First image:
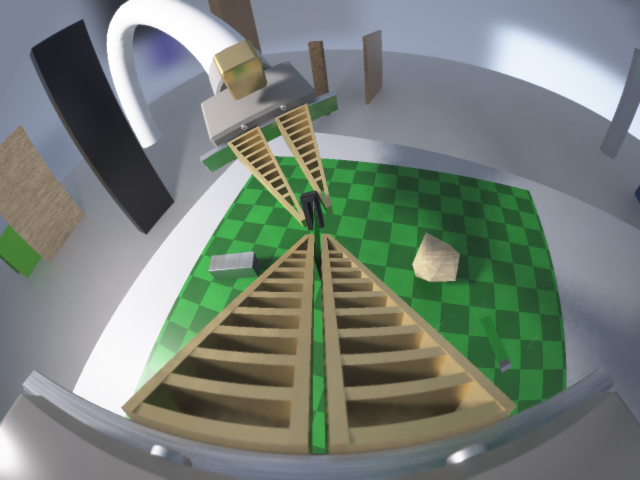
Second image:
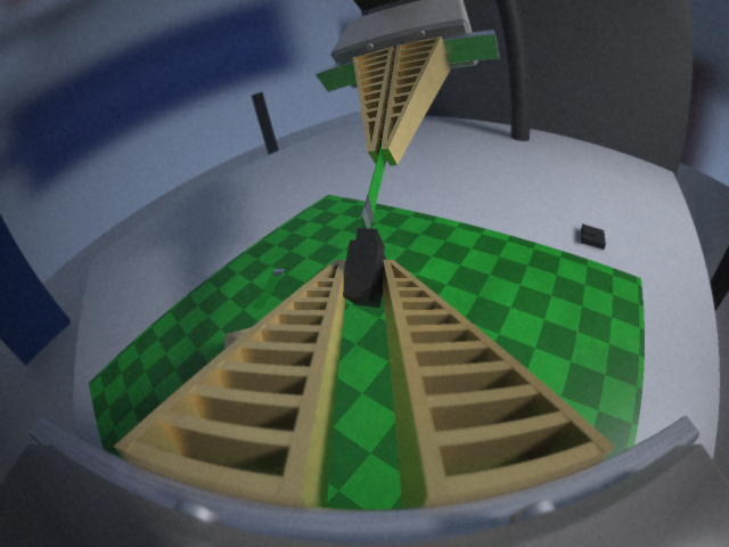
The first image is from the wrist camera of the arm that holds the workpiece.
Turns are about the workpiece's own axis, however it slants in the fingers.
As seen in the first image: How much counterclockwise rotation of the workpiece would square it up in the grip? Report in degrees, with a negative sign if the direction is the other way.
-13
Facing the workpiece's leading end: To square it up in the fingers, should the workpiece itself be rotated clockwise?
No
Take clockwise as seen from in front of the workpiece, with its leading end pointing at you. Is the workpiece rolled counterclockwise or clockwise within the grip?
Clockwise
